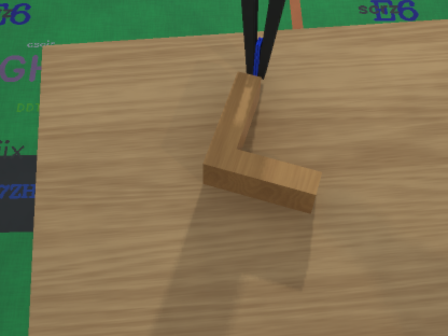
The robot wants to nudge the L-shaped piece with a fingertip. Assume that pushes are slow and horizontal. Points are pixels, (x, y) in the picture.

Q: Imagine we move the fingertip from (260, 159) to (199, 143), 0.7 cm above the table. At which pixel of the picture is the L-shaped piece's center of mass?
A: (249, 151)

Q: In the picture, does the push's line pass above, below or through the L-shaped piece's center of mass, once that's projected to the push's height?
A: Through it

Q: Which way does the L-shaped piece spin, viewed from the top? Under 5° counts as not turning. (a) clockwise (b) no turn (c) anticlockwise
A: b
